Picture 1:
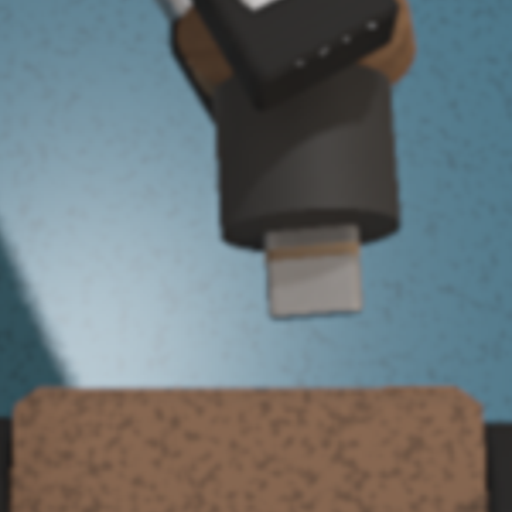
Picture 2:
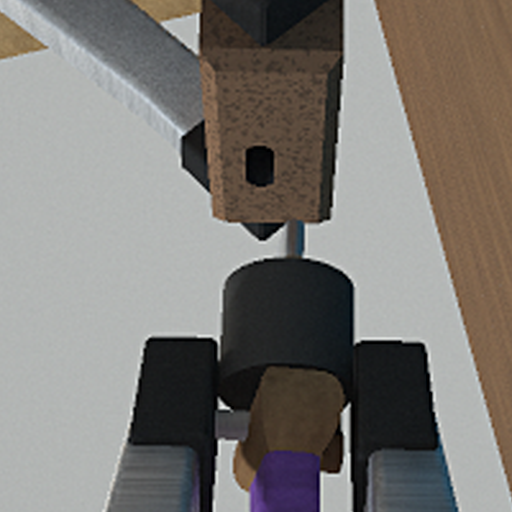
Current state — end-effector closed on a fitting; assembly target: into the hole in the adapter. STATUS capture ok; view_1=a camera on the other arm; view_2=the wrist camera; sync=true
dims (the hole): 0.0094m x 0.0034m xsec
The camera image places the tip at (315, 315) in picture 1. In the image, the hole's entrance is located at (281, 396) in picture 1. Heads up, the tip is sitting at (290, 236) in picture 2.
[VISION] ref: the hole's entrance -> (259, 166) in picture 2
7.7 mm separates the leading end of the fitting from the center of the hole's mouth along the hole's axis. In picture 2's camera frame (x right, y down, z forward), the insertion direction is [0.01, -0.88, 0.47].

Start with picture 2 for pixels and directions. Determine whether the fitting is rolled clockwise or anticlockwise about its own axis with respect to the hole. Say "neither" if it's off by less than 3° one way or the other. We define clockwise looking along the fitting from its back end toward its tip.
clockwise
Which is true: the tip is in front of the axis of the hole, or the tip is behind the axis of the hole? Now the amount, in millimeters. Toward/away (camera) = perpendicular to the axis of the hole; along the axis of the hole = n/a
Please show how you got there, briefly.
Picture 2: tip at (290, 236), hole at (259, 166)
Picture 1: tip at (315, 315), hole at (281, 396)
Let g be the gap along the axis, d the offset away from picture 2's camera, and s the offset to the right in picture 2
s ≈ 3.8 mm
In picture 2 it looks 8.1 mm out along the axis: 0.86 g + 0.52 d - 0.01 s = 8.1
In picture 1 it looks 3.0 mm across the axis (right is positive): 1.0 d - 0.02 s = 3.0
Solving: g = 7.6 mm, d = 3.1 mm
So: 3.1 mm behind
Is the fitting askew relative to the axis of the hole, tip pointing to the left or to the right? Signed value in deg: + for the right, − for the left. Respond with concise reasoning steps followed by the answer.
Tip at (290, 236)
30 mm back along its center line: (284, 477)
If it were straight, that would be at (285, 482)
The difference has a component of 1.3 px to the left
At about 9.34 px/mm, that's 1.3 / 9.34 = 0.1 mm
Its back end leans asin(0.1 / 30) = 0° that way
So: 0
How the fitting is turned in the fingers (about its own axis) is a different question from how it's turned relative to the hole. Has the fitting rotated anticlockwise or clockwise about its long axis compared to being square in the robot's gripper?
clockwise
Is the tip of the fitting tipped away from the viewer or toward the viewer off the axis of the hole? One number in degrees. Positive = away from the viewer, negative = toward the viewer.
3
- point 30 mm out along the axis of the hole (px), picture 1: (279, 53)
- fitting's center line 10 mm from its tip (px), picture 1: (309, 202)
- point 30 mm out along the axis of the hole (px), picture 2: (252, 404)
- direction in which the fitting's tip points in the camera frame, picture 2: [0.01, -0.86, 0.51]
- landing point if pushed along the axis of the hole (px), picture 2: (291, 180)
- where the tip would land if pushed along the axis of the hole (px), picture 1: (316, 404)
